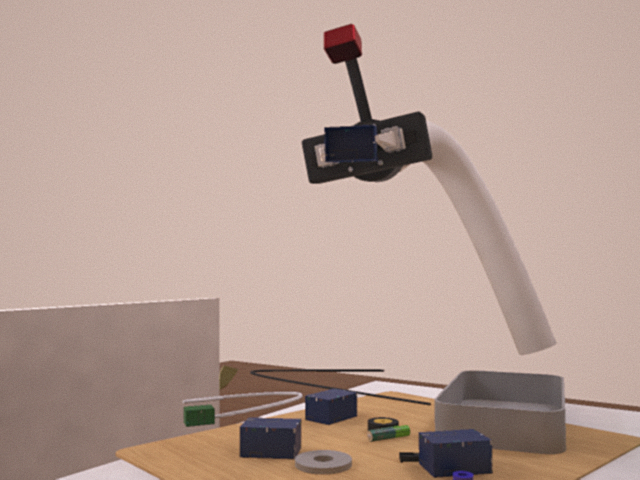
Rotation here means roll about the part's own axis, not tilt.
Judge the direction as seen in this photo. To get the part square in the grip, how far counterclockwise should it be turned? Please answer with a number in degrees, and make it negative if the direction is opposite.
+10
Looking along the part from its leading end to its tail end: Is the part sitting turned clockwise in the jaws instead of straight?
yes
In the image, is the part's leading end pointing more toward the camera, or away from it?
toward
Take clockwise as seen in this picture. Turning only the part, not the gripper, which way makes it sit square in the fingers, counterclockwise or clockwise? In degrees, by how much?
10° counterclockwise
